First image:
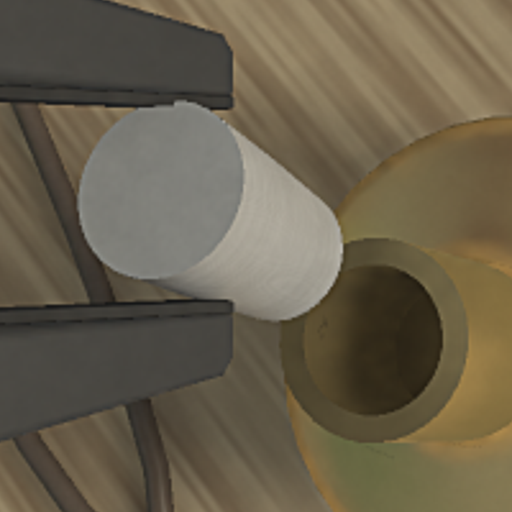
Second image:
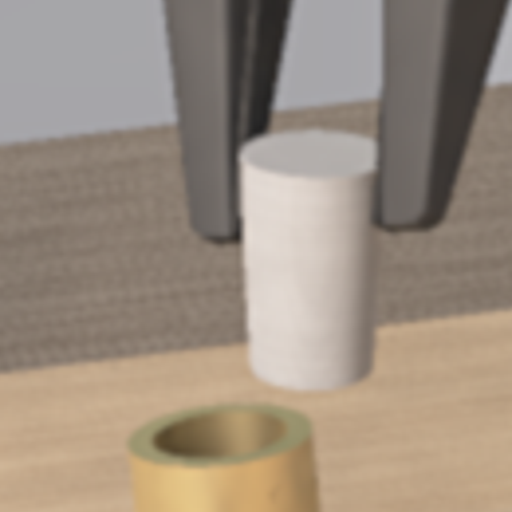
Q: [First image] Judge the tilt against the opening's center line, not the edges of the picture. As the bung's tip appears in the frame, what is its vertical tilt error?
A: Tip tilted down

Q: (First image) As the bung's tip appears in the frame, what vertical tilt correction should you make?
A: Tip tilted up

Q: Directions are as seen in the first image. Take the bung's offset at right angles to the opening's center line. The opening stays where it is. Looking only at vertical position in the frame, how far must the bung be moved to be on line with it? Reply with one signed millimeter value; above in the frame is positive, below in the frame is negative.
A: -6.4 mm

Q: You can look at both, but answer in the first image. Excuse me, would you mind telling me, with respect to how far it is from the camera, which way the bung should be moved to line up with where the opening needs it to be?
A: Nearer the camera
